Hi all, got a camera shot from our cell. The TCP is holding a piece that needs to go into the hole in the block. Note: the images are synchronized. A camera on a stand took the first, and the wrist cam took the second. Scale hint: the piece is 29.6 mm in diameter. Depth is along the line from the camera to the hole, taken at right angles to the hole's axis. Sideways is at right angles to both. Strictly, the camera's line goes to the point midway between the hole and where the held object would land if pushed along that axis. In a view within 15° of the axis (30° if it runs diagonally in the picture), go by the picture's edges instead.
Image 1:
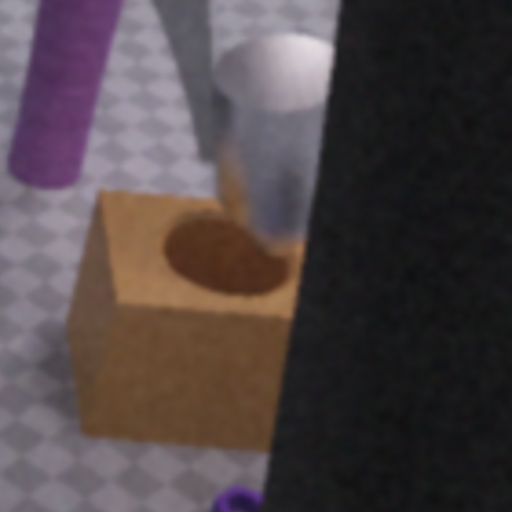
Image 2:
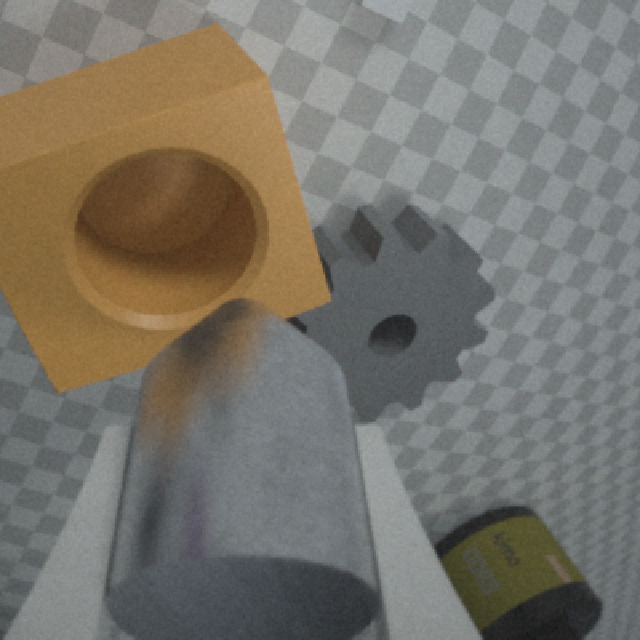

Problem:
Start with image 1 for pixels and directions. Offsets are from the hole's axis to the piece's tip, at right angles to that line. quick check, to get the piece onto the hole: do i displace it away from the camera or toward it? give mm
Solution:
away from the camera, 8.3 mm
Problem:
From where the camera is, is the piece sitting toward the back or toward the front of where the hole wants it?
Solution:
front
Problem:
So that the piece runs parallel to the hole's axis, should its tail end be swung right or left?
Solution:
right
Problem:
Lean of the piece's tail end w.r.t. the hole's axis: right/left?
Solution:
left
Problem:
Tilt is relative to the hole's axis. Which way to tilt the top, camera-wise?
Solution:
Away from the camera.
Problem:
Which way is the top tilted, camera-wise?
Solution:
Toward the camera.
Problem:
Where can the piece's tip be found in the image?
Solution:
(276, 243)
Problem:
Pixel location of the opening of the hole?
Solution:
(227, 252)
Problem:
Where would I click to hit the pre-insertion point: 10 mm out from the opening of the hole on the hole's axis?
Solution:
(236, 221)
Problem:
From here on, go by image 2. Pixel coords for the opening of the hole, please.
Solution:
(167, 244)
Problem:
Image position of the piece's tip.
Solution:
(243, 320)
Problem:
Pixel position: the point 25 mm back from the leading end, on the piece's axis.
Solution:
(243, 437)
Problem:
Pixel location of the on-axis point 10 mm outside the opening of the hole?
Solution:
(174, 274)
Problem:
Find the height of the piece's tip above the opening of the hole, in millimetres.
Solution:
12.6
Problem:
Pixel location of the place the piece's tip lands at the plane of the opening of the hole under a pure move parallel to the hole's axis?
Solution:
(228, 281)
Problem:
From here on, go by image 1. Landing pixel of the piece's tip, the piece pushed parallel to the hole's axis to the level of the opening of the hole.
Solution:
(264, 282)
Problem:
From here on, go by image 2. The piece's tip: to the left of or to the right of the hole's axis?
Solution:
right
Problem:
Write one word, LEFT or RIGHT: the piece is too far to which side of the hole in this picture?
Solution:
RIGHT
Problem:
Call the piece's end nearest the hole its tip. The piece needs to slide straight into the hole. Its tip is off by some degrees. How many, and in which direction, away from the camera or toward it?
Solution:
3 degrees, toward the camera.
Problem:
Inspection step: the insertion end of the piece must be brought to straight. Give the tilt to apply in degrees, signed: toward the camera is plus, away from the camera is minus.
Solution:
-3°
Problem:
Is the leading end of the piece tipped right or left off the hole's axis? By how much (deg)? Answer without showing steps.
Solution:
13 degrees right
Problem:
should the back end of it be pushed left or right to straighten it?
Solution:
right
